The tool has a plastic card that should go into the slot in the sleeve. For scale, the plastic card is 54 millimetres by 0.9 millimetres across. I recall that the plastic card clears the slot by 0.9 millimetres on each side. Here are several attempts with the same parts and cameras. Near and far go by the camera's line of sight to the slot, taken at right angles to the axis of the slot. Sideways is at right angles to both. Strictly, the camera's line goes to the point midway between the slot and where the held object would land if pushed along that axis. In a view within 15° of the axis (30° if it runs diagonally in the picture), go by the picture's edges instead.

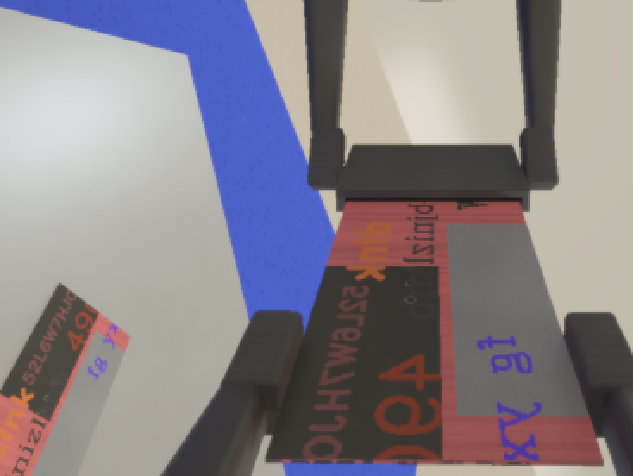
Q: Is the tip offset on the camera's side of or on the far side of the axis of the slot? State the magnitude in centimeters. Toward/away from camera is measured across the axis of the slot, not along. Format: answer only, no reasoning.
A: 0.0 cm
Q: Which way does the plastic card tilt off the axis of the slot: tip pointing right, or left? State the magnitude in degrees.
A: 0 deg
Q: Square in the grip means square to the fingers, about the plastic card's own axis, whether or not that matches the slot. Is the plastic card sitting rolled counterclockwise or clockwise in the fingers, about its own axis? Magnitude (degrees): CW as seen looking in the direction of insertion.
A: 0 deg
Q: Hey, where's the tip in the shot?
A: (432, 202)
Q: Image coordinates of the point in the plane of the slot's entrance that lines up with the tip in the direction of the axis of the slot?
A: (432, 201)

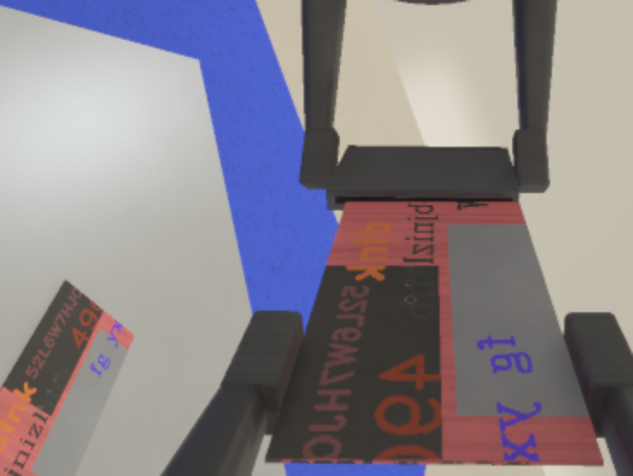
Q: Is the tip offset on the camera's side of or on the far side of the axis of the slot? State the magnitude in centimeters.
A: 0.0 cm
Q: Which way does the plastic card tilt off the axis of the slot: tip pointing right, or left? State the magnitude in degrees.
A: left, 2 deg
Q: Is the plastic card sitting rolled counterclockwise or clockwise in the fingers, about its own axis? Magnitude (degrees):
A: 0 deg
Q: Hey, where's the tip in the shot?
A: (432, 202)
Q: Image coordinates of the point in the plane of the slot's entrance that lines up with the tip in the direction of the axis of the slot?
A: (432, 201)

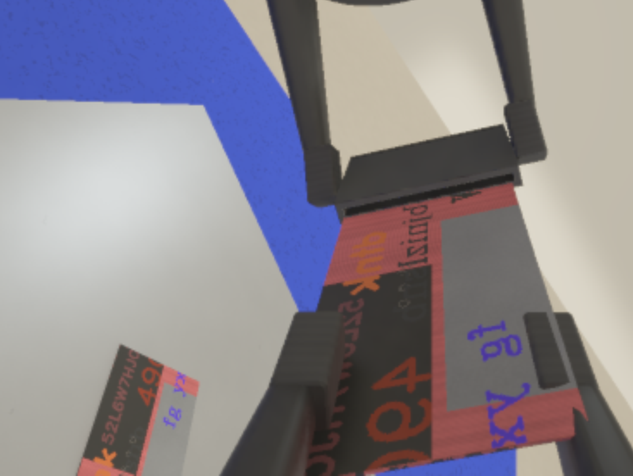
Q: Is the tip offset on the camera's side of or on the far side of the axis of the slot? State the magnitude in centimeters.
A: 0.0 cm
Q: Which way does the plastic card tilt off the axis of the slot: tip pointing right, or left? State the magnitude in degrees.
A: 0 deg
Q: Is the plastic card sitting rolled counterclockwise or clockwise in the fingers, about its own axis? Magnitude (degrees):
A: counterclockwise, 13 deg
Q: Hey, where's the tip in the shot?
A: (427, 201)
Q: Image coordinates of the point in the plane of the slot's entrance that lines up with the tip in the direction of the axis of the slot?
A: (427, 194)

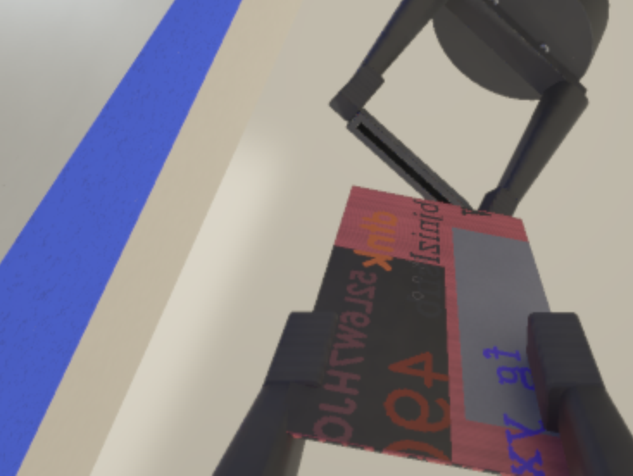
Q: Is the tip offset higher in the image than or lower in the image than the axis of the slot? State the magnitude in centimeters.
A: lower, 0.4 cm
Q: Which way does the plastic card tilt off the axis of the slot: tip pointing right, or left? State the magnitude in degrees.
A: right, 7 deg
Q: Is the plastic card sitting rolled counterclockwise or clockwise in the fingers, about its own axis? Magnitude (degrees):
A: clockwise, 12 deg
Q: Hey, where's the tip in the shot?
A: (437, 202)
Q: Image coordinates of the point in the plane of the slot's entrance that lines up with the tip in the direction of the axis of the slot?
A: (428, 187)

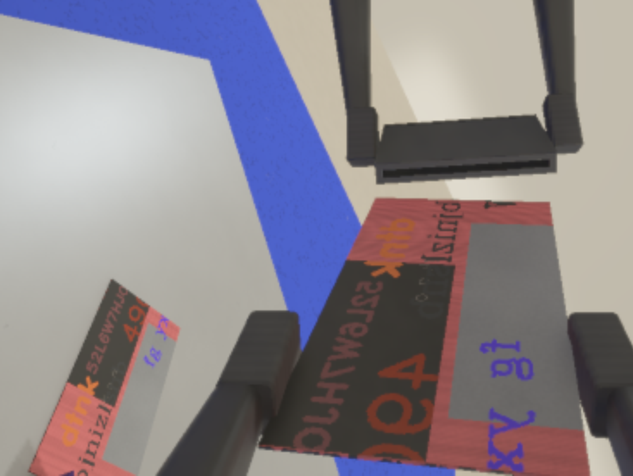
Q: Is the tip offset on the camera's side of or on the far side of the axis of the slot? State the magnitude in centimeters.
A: far side, 0.4 cm
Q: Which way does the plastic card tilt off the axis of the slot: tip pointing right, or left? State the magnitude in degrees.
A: right, 8 deg
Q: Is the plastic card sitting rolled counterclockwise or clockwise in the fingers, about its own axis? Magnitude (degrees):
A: counterclockwise, 2 deg
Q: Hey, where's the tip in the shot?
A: (460, 200)
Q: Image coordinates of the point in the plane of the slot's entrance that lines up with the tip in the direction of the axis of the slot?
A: (458, 180)

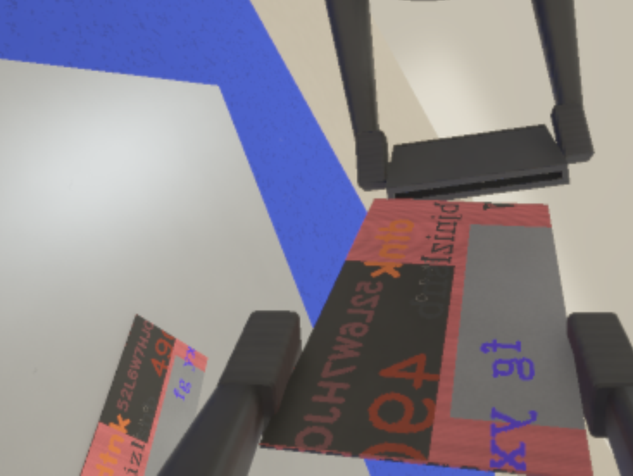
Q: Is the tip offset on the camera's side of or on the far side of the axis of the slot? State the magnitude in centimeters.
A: camera's side, 0.1 cm
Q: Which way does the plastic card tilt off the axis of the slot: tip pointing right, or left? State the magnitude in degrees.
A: right, 7 deg
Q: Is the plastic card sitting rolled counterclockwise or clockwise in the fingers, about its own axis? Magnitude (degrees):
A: counterclockwise, 2 deg
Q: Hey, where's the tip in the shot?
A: (459, 202)
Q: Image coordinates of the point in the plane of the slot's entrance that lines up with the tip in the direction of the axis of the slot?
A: (457, 184)

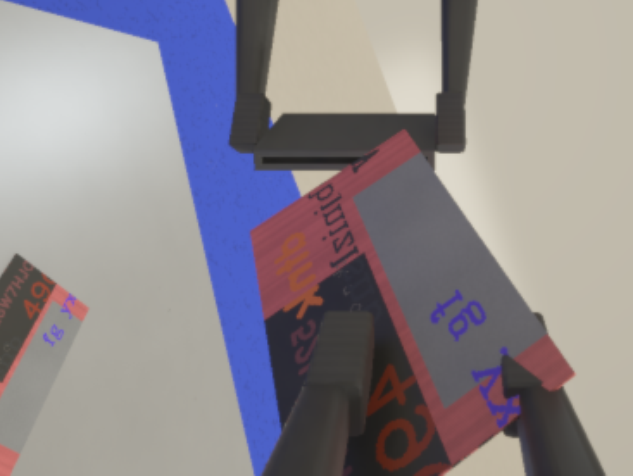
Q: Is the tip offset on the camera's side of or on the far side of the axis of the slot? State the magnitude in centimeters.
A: camera's side, 0.1 cm
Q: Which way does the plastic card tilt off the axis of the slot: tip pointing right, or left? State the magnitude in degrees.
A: left, 25 deg
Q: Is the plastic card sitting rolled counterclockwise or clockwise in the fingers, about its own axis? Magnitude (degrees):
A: counterclockwise, 26 deg
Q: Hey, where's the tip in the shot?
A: (329, 179)
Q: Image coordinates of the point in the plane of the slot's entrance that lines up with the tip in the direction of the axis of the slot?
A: (339, 154)

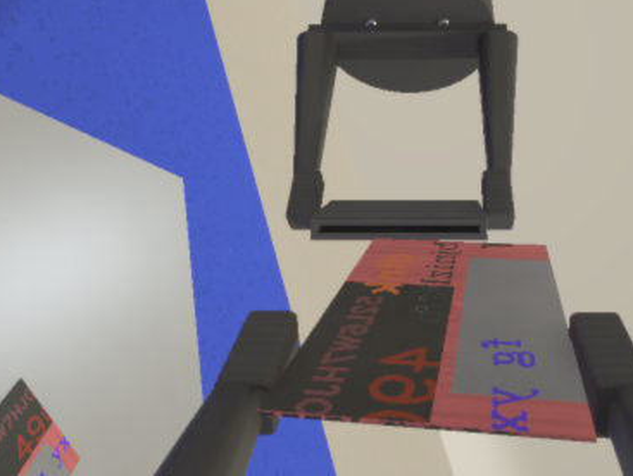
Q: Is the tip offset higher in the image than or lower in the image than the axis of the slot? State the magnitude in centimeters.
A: lower, 0.1 cm
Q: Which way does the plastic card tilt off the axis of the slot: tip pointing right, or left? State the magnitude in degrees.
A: right, 7 deg
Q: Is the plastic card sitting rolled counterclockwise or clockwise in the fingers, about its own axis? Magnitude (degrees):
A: 0 deg
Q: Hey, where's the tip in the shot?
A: (458, 242)
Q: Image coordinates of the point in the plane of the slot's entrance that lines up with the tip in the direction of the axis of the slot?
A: (456, 232)
